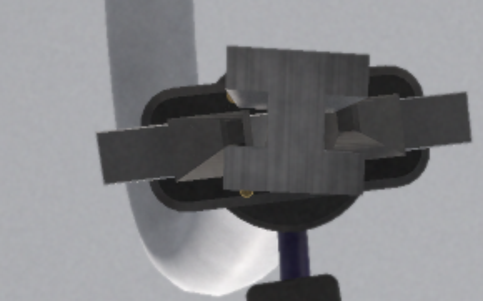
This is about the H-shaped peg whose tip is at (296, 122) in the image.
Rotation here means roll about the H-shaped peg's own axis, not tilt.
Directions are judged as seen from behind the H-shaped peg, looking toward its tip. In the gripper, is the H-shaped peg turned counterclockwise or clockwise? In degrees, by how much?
Counterclockwise, 9.3 degrees
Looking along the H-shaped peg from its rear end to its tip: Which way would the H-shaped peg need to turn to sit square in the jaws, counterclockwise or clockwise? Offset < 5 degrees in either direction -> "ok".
Clockwise
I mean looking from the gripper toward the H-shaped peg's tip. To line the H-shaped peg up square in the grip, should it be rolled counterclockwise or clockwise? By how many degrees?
Clockwise, 9.3 degrees
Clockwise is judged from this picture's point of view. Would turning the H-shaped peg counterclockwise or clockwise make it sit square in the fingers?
Counterclockwise
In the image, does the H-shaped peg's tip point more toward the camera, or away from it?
Toward
